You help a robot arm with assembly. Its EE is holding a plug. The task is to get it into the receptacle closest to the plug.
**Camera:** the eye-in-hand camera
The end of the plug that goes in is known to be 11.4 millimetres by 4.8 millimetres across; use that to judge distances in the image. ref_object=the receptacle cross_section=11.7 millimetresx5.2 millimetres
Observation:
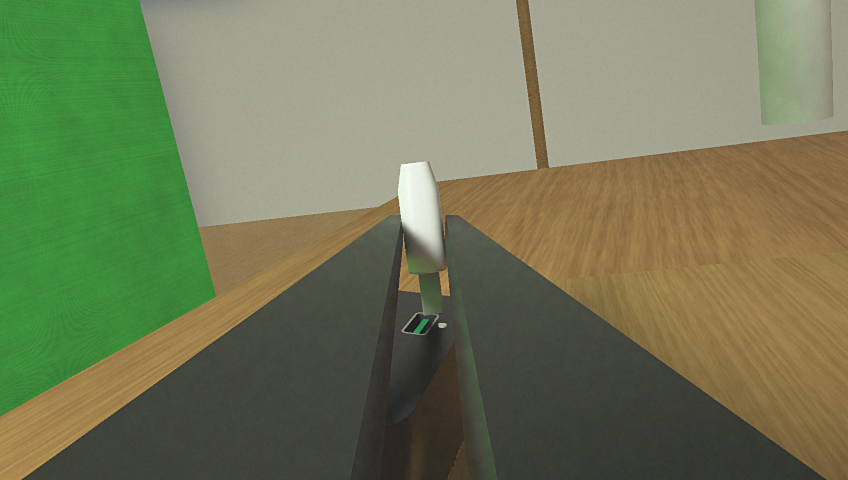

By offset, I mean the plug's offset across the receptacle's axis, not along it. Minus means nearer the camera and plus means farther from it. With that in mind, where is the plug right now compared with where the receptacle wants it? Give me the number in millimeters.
+1.0 mm

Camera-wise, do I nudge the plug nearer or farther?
nearer

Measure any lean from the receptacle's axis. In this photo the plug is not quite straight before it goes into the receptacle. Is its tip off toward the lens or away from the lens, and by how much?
Toward the lens, 9°

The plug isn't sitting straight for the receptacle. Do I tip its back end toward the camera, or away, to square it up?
Toward
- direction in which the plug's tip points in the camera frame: [0.12, 0.98, 0.12]

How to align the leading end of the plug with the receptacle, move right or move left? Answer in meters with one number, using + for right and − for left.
-0.0031

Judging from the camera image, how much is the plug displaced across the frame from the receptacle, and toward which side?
3.1 mm toward the right
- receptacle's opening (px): (420, 323)
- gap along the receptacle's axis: 0.0033 m

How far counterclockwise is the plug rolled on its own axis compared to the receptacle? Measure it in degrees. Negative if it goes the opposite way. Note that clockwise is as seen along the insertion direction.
17

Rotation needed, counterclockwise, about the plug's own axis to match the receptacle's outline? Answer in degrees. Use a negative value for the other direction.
-17
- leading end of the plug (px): (433, 309)

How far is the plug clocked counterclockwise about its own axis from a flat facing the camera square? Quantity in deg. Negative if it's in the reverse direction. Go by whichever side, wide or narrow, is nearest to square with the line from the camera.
-1
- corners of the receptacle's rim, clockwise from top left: (417, 313), (437, 315), (424, 334), (402, 331)
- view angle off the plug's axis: 76°
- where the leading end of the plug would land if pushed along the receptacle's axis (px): (433, 321)
